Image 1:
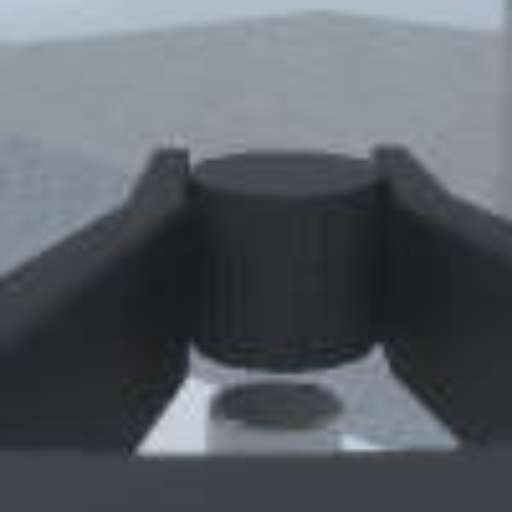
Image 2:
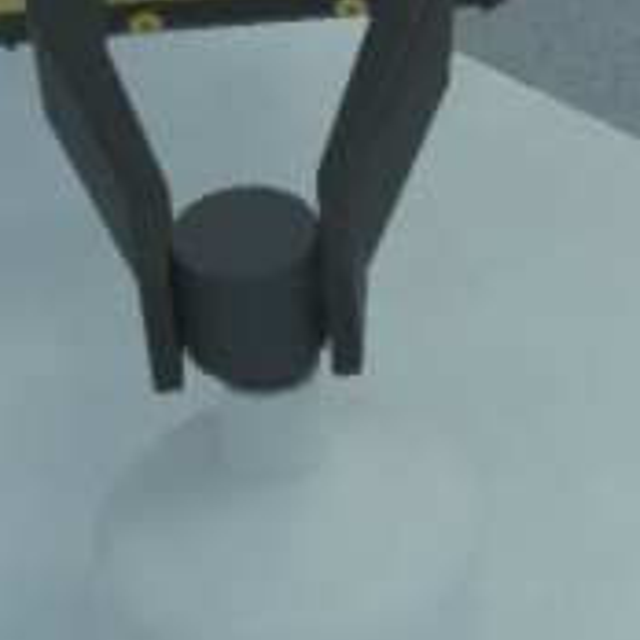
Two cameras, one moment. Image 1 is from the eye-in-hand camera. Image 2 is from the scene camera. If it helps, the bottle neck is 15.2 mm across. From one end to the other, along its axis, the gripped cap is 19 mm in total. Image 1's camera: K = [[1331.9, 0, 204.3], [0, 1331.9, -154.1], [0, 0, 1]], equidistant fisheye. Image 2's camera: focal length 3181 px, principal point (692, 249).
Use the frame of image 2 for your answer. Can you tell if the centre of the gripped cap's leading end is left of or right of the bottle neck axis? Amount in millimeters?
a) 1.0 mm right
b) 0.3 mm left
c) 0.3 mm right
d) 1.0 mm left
d

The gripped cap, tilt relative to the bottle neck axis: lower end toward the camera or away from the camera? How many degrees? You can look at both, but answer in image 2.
0 degrees

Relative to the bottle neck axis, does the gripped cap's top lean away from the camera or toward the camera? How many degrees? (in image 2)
0 degrees
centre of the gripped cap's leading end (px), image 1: (283, 338)
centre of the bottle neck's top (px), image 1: (275, 404)
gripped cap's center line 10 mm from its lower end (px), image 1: (284, 253)
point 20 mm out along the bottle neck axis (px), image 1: (277, 234)
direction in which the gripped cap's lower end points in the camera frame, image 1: [0.00, 1.00, 0.00]
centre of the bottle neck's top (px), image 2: (267, 362)
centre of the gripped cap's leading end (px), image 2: (257, 336)
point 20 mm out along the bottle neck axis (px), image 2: (254, 255)
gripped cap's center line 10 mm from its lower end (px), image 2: (250, 282)
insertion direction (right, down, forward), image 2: [0.01, 0.77, 0.64]
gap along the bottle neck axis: 7.1 mm
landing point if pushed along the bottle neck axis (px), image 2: (261, 373)
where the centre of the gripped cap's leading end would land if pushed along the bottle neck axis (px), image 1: (282, 396)
